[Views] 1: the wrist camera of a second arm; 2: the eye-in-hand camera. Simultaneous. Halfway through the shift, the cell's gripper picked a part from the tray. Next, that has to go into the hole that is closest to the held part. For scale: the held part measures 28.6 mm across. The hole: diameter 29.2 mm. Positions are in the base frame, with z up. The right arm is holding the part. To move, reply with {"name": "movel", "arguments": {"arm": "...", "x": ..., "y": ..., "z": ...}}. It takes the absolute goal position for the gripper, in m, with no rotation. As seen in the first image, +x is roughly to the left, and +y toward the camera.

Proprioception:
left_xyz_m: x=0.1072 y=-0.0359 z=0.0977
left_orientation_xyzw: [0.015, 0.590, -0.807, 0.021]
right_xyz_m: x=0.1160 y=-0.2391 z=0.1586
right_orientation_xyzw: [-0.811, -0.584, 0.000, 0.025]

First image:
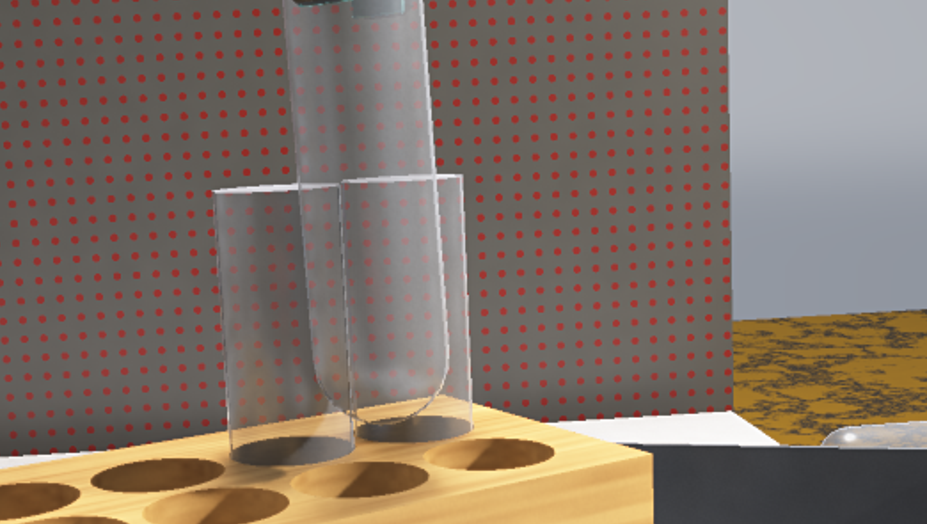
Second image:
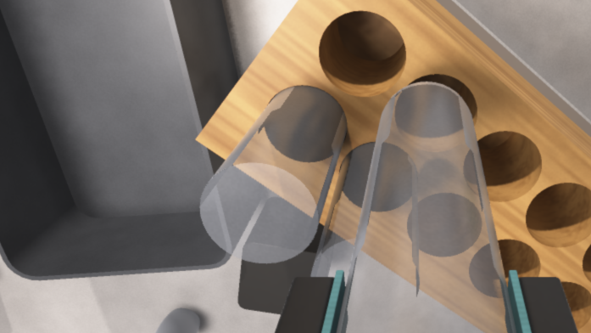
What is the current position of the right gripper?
x=0.1160 y=-0.2391 z=0.1586
